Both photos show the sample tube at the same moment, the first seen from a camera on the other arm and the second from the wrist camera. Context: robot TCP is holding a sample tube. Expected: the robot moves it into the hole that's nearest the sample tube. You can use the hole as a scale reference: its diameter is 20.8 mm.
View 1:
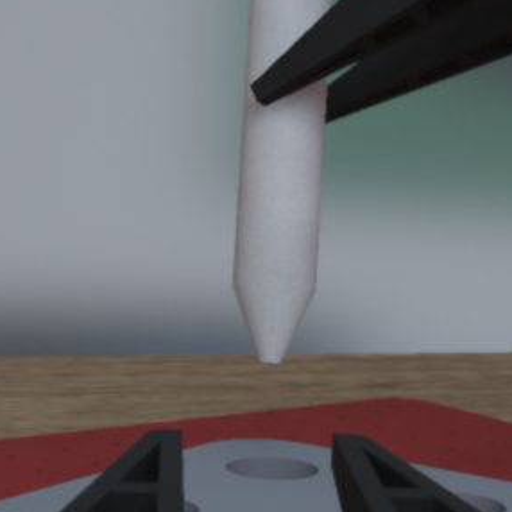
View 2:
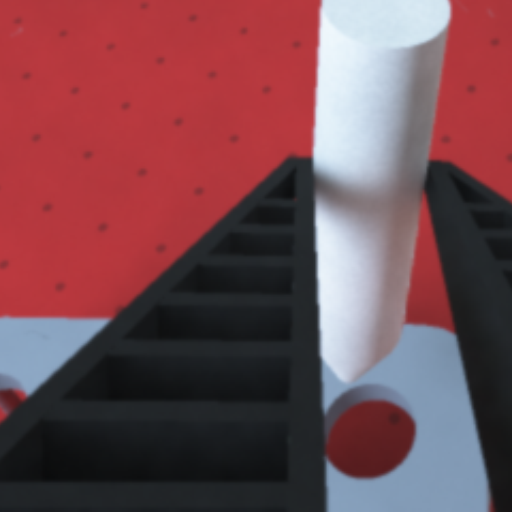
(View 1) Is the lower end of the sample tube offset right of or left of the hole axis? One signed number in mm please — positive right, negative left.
-1.6
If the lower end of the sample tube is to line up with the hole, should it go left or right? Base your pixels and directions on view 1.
Right
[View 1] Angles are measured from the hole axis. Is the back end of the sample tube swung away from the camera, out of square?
Yes
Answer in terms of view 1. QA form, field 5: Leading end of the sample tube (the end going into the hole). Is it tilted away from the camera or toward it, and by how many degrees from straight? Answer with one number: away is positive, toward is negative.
-13°
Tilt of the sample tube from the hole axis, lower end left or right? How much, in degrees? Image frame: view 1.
Left, 1°
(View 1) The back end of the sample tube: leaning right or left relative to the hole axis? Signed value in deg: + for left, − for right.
-1
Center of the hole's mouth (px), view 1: (272, 468)
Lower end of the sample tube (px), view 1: (269, 363)
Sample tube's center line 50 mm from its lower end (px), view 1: (282, 143)
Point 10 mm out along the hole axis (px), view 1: (274, 423)
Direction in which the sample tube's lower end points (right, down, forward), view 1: [-0.06, 0.98, -0.17]
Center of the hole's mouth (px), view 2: (368, 430)
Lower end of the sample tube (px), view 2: (348, 372)
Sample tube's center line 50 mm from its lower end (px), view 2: (365, 208)
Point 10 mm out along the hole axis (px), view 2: (361, 409)
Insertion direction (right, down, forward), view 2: [0.14, 0.71, 0.69]
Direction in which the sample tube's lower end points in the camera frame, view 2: [-0.08, 0.78, 0.62]
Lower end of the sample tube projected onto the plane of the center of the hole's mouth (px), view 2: (365, 423)
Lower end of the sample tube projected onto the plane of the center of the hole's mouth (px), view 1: (265, 467)
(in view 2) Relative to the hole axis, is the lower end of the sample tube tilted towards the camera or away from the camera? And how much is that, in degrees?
Towards, 1°
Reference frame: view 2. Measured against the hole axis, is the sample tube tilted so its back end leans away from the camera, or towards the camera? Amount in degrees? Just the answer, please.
Away, 1°
